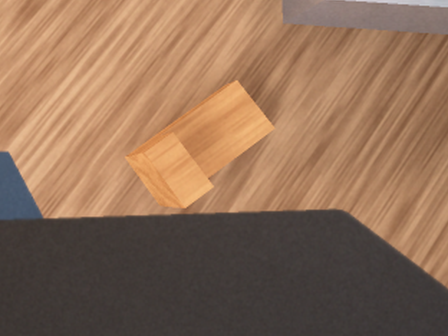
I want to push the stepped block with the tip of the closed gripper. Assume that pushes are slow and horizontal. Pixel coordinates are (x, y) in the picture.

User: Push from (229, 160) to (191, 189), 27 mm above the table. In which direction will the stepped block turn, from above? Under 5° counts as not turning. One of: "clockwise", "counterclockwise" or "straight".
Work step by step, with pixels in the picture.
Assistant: In the picture, it goes mostly left.
The center of mass is at (191, 149). Projected to the push's height, it's at (200, 147).
The push's line passes below the center of mass.
Pushing left, below the center of mass, turns it clockwise.
Answer: clockwise
